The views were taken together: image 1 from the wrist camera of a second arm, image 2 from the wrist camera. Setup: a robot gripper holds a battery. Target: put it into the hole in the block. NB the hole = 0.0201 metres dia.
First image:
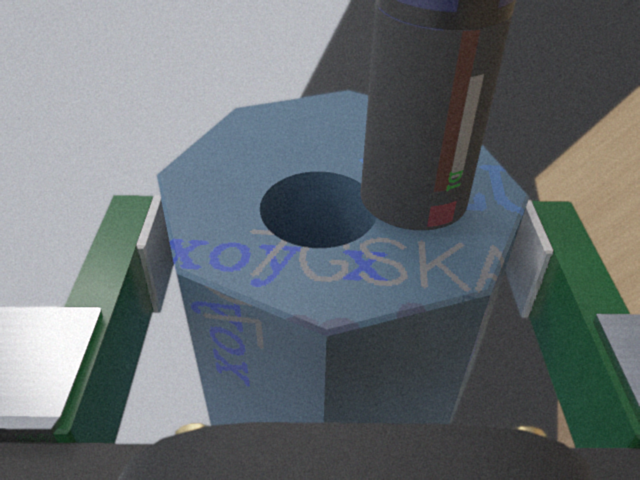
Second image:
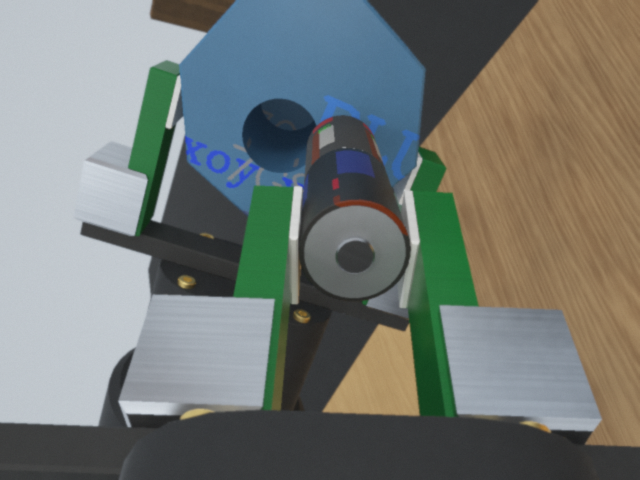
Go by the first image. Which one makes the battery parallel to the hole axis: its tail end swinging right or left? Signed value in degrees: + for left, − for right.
0

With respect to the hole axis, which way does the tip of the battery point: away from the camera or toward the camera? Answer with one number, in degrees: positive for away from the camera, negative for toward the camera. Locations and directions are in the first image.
-2

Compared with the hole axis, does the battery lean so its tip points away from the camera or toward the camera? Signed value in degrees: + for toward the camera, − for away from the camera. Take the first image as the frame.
2

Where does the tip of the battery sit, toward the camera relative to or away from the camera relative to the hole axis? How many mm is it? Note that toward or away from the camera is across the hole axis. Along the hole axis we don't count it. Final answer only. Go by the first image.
away, 4.0 mm

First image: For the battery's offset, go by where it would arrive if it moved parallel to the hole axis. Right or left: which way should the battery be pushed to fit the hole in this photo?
It should be pushed to the left.

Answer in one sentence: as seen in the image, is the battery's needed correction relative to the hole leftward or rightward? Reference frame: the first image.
Its needed correction is leftward.
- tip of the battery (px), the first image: [413, 197]
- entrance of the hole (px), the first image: [318, 207]
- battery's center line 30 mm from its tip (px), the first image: [440, 24]
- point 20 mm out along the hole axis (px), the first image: [320, 102]
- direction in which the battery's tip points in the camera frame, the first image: [-0.02, 0.75, 0.66]
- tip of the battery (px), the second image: [341, 149]
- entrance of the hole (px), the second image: [280, 136]
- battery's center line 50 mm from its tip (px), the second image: [350, 219]
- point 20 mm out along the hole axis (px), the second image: [273, 160]
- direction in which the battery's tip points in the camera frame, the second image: [0.00, -0.40, 0.92]
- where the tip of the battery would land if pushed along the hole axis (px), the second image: [341, 149]
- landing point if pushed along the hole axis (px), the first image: [413, 200]

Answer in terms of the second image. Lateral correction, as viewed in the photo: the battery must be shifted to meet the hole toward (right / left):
Left
